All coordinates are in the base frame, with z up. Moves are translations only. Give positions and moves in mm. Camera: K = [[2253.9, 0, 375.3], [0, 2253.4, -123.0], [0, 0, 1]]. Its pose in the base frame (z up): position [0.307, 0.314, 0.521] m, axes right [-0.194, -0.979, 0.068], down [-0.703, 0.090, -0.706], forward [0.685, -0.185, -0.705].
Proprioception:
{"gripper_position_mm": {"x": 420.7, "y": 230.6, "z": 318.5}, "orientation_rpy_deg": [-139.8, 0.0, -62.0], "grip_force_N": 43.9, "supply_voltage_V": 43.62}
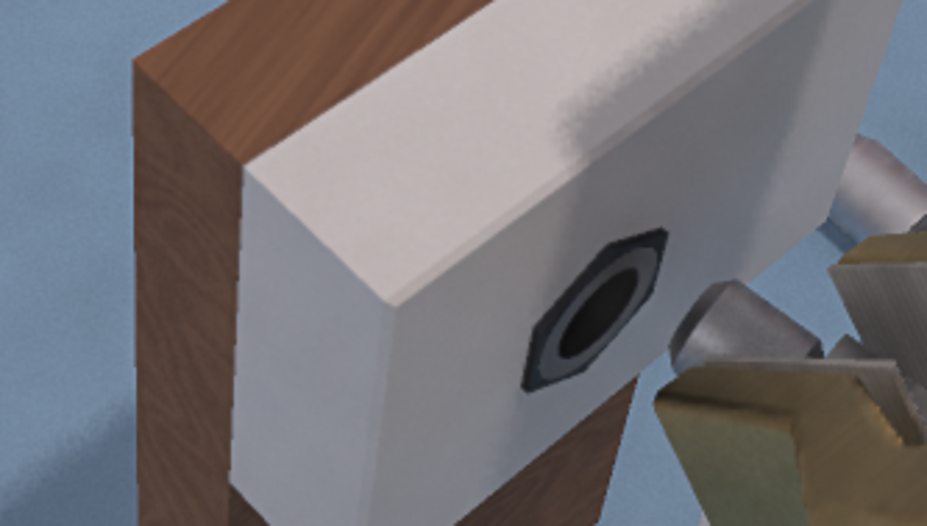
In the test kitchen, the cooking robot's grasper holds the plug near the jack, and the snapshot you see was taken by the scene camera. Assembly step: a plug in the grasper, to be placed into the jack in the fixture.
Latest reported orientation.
[-139.8, 0.0, -62.0]

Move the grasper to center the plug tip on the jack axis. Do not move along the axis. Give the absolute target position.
{"x": 415.9, "y": 238.5, "z": 321.5}

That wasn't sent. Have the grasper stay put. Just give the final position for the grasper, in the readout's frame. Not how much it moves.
{"x": 420.7, "y": 230.6, "z": 318.5}
